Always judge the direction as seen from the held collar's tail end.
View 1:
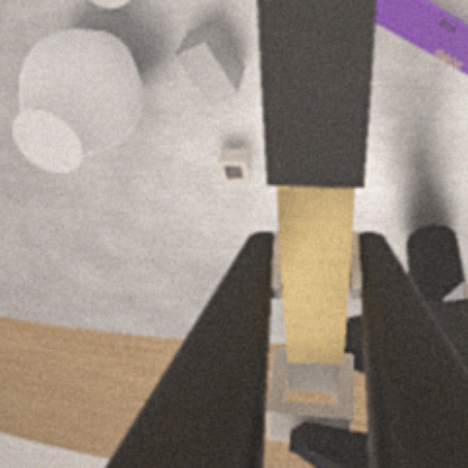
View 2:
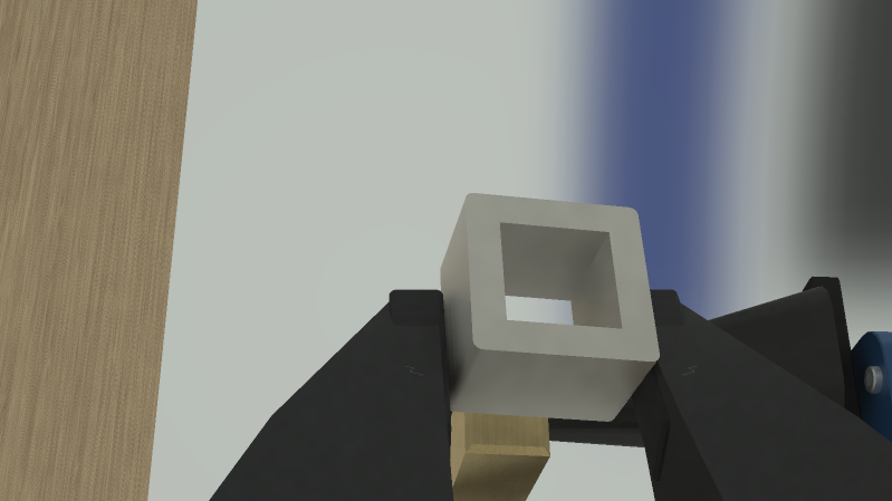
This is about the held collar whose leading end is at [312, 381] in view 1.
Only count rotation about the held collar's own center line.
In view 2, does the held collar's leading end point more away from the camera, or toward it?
away

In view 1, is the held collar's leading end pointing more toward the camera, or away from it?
toward
